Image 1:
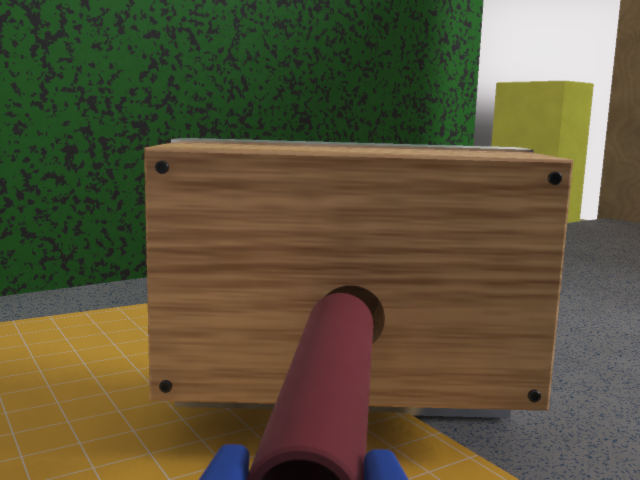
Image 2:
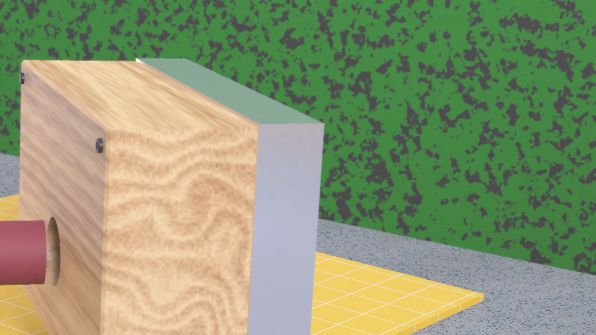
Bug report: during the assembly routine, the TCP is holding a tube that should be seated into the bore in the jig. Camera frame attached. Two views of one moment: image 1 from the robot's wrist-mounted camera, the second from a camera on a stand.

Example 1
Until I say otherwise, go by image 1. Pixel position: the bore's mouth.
[350, 319]
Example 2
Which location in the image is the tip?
[340, 324]
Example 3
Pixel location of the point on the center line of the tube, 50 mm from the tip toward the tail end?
[326, 390]
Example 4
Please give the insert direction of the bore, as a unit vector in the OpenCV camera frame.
[0.00, -0.19, 0.98]
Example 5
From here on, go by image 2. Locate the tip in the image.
[43, 252]
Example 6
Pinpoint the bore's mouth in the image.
[53, 251]
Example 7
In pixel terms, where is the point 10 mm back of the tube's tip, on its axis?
[10, 252]
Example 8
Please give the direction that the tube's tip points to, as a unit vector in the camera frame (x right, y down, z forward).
[0.96, 0.00, 0.28]
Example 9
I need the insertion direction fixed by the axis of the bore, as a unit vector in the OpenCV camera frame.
[0.93, -0.02, 0.37]
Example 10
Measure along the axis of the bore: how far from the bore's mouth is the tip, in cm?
0.25 cm
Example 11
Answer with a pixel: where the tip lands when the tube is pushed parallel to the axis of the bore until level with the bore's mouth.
[51, 251]
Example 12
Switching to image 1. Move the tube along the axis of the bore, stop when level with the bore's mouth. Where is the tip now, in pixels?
[340, 321]
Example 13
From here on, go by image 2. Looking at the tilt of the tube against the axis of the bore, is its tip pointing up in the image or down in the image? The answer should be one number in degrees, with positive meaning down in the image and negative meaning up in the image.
2
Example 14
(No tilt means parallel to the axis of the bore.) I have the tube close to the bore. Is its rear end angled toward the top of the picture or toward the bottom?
Top
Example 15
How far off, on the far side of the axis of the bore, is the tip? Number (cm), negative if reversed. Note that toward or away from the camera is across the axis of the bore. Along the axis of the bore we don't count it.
0.31
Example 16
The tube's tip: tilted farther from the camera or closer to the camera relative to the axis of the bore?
Closer
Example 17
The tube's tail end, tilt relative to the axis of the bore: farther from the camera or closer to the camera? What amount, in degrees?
Farther, 5°
